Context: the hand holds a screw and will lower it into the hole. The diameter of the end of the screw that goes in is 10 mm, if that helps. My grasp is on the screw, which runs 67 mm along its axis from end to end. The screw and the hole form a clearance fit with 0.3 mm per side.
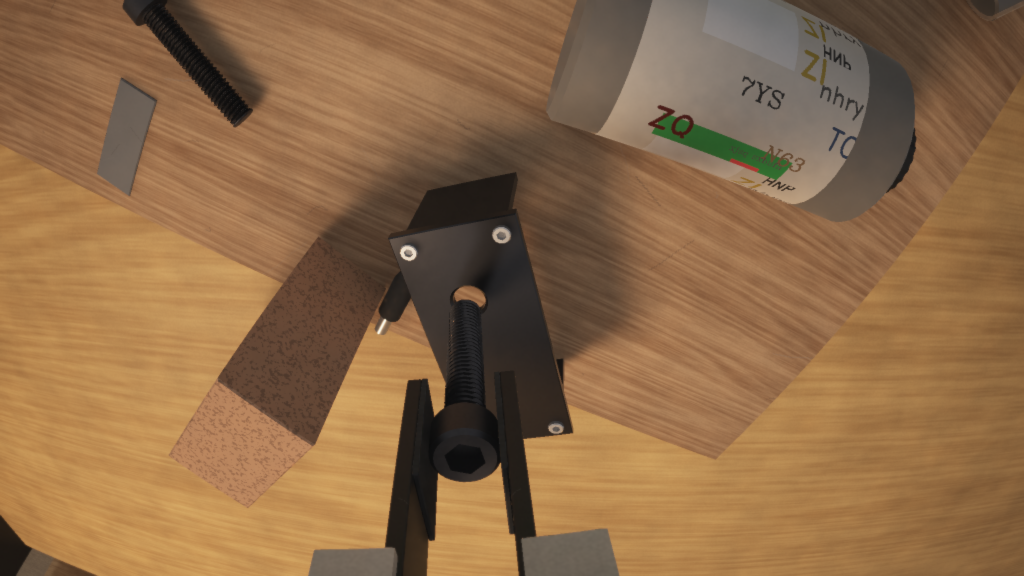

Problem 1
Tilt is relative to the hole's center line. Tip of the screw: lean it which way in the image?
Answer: Right

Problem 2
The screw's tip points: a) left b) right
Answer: a

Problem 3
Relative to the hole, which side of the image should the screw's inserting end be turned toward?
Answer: Right

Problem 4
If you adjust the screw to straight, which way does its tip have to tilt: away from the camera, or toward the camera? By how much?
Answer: Toward the camera, 10 degrees

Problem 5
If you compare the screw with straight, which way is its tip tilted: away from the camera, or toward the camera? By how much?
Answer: Away from the camera, 10 degrees

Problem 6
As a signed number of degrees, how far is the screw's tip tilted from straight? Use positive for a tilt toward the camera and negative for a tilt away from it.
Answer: -10°

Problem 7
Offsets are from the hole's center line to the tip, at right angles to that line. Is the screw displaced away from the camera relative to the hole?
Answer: No
